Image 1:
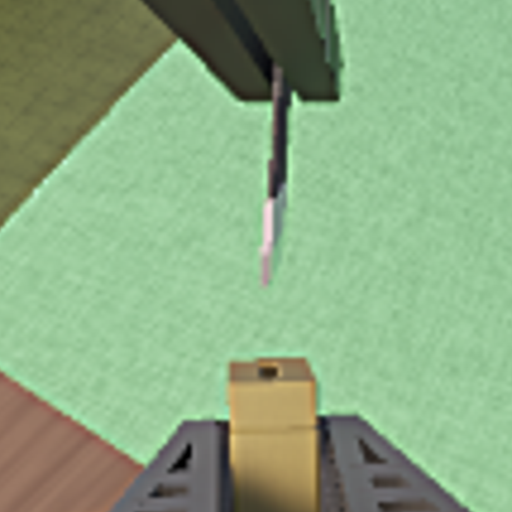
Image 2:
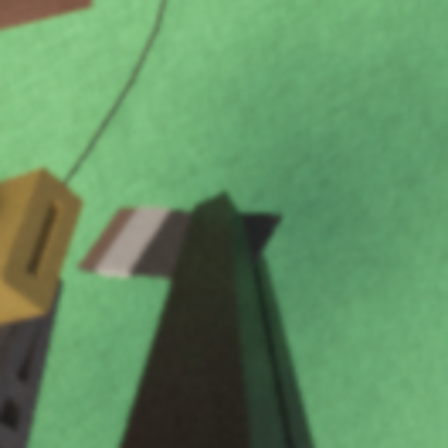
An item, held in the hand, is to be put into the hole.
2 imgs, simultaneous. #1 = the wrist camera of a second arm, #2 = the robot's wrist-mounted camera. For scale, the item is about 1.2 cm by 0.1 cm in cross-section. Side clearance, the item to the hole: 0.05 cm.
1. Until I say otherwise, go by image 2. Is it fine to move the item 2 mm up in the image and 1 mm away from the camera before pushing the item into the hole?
No. Tilt the item's back end 13° up in the image and 6° away from the camera, pivoting on its leading end. Turn it 10° counterclockwise, as seen from its back end. Then make that move, and guide it straight in.
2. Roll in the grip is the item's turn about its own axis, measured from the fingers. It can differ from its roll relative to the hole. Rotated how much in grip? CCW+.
+6°
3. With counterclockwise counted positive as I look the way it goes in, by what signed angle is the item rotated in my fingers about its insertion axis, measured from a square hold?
6°
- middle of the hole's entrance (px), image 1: [269, 369]
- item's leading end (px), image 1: [271, 272]
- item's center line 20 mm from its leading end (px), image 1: [282, 104]
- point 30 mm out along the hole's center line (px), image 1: [261, 118]
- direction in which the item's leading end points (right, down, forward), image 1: [-0.07, 0.94, 0.34]
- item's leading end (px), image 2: [100, 238]
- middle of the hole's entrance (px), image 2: [45, 238]
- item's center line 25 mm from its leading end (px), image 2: [236, 247]
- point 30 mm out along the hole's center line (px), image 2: [200, 195]
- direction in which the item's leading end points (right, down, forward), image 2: [-0.79, -0.02, 0.61]
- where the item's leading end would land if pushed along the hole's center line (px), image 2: [42, 253]
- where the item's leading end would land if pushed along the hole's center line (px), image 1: [274, 372]
